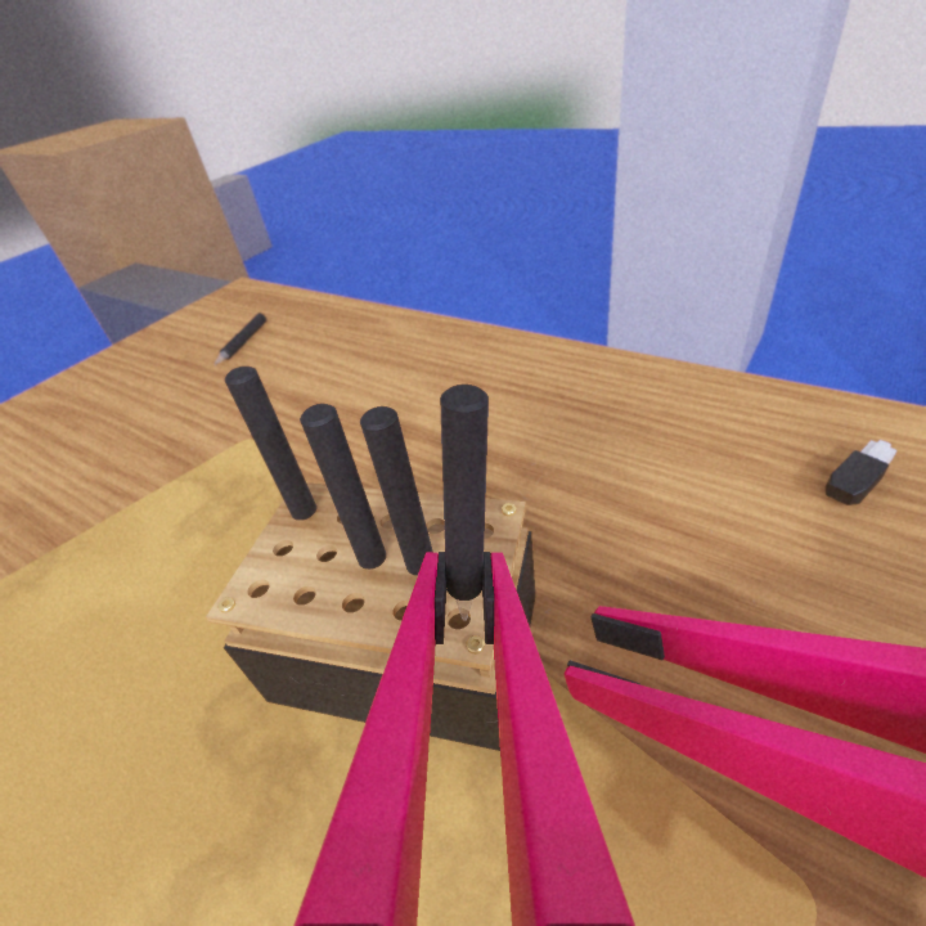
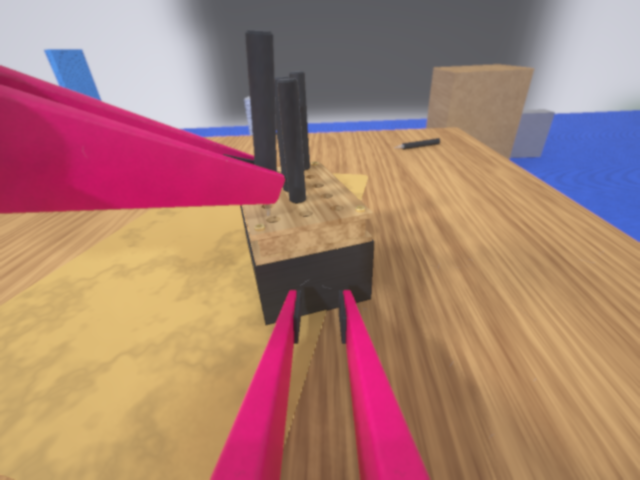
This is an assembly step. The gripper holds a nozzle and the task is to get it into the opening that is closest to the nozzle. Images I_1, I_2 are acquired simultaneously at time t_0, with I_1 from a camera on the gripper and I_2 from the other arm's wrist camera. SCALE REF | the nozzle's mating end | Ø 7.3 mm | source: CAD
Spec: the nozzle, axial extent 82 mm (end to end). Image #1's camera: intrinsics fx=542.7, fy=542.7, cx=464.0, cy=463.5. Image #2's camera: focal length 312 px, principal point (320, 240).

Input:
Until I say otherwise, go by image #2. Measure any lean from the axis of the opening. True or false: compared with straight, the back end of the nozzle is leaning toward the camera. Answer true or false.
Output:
true
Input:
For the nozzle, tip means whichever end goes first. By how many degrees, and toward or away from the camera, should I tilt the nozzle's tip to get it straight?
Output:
6 degrees, toward the camera.
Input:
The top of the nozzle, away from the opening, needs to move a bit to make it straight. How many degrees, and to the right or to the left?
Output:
5° to the left
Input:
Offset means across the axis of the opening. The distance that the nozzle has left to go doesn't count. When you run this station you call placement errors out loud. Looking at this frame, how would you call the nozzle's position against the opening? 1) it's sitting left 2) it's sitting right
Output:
1
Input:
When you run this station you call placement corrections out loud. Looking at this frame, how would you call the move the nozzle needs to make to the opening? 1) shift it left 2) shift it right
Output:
2
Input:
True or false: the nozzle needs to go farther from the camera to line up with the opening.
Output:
True
